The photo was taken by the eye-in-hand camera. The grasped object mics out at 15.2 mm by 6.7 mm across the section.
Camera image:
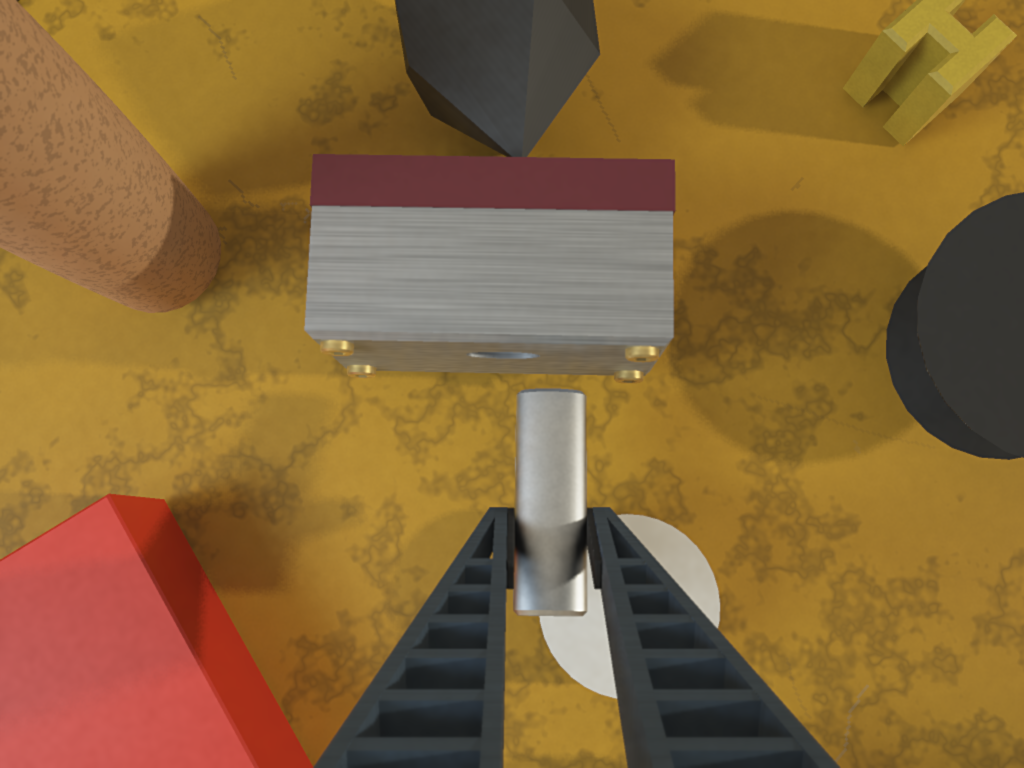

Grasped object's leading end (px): (551, 391)
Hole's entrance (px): (503, 355)
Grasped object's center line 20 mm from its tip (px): (550, 482)
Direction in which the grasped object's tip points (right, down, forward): [0.01, -0.96, 0.27]
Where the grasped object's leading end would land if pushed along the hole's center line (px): (551, 360)
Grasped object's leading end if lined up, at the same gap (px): (502, 386)
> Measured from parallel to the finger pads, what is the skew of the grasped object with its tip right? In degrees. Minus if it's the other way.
1
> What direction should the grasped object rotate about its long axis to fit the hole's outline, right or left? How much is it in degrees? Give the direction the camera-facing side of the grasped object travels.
1° left
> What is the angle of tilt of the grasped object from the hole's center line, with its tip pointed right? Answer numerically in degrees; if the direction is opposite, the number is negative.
-1
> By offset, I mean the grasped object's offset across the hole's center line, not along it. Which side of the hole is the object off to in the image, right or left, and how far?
Right, 11 mm
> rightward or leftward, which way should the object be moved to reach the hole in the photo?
leftward
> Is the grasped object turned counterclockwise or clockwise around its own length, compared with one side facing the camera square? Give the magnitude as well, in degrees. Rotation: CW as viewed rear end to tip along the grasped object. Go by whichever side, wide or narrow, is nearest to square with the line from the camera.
2° clockwise
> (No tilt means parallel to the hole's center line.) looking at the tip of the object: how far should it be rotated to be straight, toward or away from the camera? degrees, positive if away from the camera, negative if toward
-7°
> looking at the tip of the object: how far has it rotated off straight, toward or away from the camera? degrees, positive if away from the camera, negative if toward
+7°
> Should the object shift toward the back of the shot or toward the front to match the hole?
Toward the front
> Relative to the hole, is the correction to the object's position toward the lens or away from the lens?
Toward the lens
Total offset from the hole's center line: 12 mm
